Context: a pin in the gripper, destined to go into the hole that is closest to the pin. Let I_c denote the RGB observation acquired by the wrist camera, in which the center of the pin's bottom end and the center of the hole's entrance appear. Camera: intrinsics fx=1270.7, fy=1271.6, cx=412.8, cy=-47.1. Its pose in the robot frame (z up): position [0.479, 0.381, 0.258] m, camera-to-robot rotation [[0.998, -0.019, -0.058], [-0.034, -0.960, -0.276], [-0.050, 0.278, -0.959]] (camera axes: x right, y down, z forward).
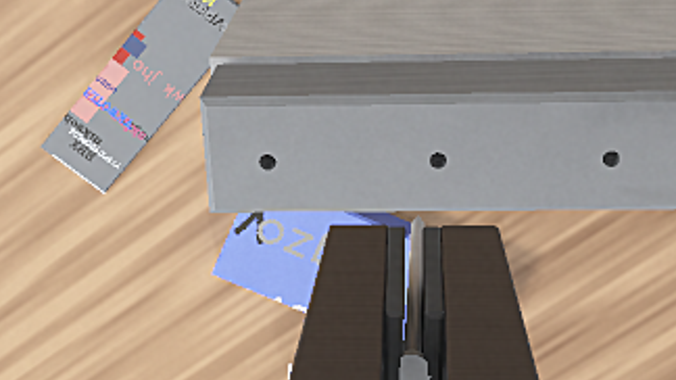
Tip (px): [418, 217]
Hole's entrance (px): [438, 160]
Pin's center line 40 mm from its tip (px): [411, 364]
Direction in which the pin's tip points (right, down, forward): [0.02, -0.20, 0.98]
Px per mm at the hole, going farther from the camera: 5.9
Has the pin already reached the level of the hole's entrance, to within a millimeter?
No
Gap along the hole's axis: 19 mm
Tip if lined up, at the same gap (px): [433, 220]
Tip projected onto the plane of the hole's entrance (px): [424, 157]
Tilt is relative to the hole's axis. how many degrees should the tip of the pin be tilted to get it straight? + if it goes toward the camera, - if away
+5°
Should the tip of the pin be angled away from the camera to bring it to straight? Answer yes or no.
no
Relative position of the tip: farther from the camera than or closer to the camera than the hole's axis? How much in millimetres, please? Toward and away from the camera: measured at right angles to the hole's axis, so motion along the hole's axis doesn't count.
0 mm
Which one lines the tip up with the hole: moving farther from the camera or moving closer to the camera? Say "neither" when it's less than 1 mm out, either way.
neither
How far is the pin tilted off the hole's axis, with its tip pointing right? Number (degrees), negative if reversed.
-1
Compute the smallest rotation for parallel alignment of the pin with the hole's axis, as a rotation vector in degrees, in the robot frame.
[4, -2, 0]
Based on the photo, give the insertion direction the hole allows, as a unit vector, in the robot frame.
[0.00, 0.00, -1.00]
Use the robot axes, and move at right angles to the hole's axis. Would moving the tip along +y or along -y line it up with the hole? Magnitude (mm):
-y, 1 mm
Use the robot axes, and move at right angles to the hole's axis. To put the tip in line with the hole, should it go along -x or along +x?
+x
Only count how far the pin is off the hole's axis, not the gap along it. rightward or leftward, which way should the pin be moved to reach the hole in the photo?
rightward
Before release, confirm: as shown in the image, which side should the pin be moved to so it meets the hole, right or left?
Right
